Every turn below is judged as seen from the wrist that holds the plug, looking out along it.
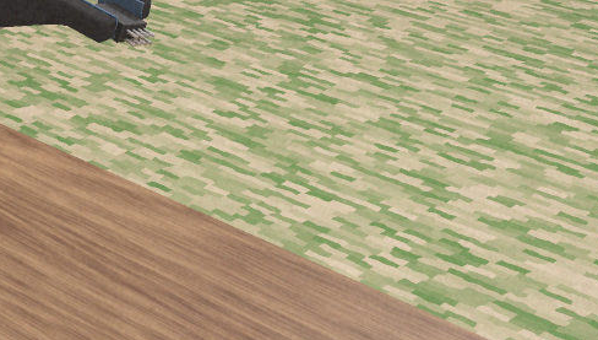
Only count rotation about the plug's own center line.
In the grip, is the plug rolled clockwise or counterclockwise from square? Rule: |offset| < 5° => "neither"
Counterclockwise
